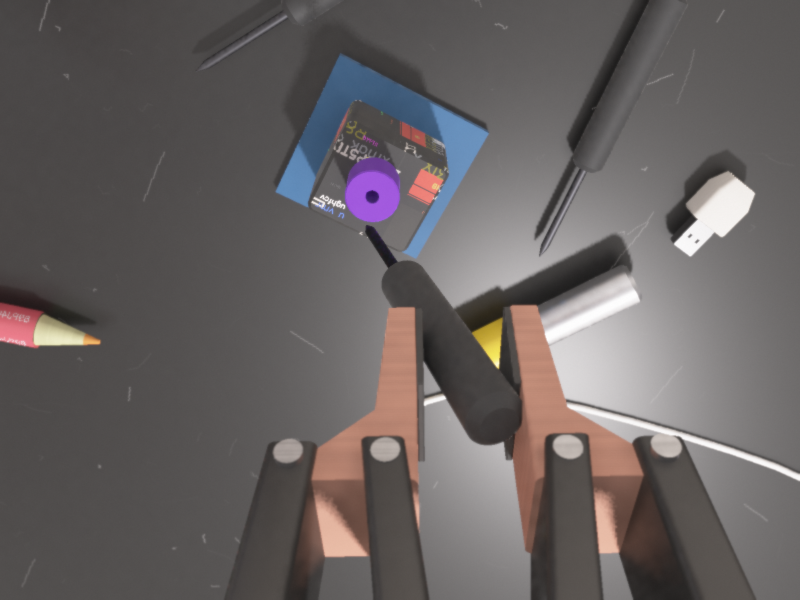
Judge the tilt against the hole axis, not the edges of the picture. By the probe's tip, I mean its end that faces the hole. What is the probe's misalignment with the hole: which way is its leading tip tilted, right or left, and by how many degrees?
Left, 16 degrees
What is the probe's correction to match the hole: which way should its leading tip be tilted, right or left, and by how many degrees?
Right, 16 degrees
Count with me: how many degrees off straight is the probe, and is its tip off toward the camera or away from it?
3 degrees, away from the camera.
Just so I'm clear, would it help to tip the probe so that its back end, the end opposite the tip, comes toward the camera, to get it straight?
No
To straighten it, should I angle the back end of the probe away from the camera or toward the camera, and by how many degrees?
Away from the camera, 3 degrees
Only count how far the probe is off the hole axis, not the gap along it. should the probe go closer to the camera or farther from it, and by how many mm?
closer to the camera, 1 mm
